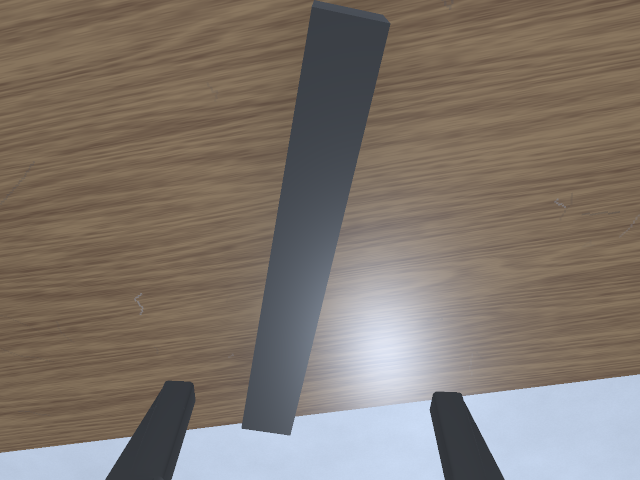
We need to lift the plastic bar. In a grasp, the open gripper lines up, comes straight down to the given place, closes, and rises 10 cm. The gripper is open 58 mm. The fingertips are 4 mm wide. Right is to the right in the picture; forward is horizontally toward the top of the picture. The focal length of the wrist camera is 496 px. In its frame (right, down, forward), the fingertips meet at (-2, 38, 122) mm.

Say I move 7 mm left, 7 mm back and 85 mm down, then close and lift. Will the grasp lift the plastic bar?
Yes.

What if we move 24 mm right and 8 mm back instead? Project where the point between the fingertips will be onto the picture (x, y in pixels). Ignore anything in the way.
(407, 418)

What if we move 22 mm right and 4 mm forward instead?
(402, 384)

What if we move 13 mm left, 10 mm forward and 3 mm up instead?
(254, 374)

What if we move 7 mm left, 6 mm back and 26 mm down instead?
(293, 343)

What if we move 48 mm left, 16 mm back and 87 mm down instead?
(205, 260)

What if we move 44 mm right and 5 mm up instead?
(499, 415)

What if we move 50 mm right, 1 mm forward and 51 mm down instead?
(467, 277)
